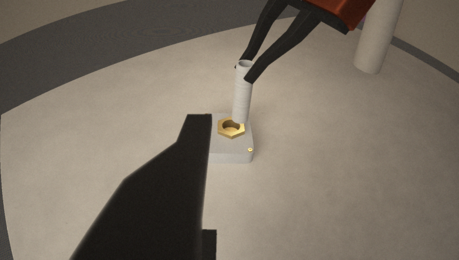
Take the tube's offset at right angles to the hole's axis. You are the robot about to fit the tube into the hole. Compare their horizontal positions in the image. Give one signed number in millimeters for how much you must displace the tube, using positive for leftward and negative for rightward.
+9 mm
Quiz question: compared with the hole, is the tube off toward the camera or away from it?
Away from it
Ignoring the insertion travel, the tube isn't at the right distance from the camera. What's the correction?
Bring it closer to the camera.
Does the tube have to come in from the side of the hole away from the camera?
Yes
